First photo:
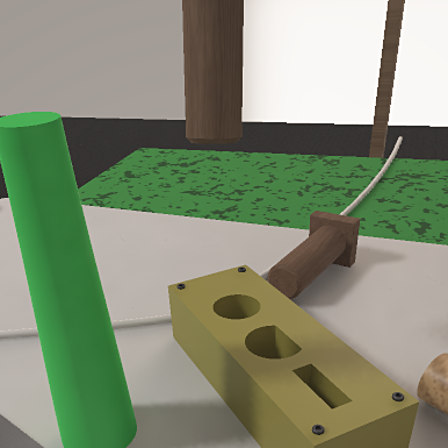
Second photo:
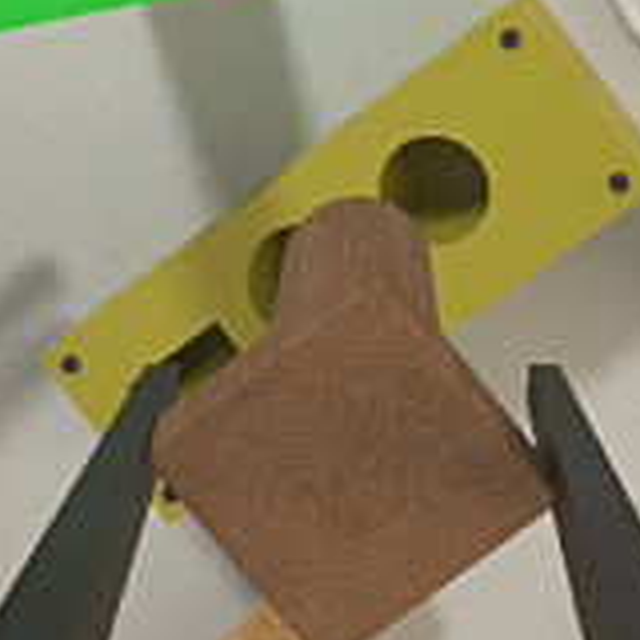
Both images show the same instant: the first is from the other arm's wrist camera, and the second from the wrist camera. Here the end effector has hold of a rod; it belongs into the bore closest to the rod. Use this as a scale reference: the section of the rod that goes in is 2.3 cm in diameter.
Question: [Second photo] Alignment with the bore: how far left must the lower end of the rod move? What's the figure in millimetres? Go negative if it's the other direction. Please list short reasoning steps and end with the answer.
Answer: Leading end at (357, 263), bore at (433, 190)
Gap along the axis ≈ 78.3 mm
Pushed straight in, it lands at (430, 154)
Its miss has a component of 3.2 px left
Scale that way ≈ 4.76 px/mm
Offset = 3.2 / 4.76 = 0.7 mm
So: -0.7
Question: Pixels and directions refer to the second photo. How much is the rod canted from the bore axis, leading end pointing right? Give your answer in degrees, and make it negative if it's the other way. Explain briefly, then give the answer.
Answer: Leading end at (357, 263)
50 mm back along its center line: (354, 383)
If it were straight, that would be at (279, 381)
The difference has a component of 73.0 px right
At about 7.9 px/mm, that's 73.0 / 7.9 = 9.2 mm
Its rear end leans asin(9.2 / 50) = 11° that way, so its leading end points left
So: -11
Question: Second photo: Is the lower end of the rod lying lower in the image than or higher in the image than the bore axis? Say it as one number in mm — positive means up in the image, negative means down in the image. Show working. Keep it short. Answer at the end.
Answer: Leading end at (357, 263), bore at (433, 190)
Gap along the axis ≈ 78.3 mm
Pushed straight in, it lands at (430, 154)
Its miss has a component of 36.8 px up in the image
Scale that way ≈ 4.67 px/mm
Offset = 36.8 / 4.67 = 7.9 mm
So: 7.9
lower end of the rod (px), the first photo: (213, 142)
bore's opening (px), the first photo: (236, 306)
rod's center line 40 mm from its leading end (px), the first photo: (213, 29)
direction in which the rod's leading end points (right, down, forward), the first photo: [0.01, 0.90, 0.43]
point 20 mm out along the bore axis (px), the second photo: (419, 215)
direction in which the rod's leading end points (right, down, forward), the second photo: [0.00, -0.17, 0.99]
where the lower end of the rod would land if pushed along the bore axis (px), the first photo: (220, 306)
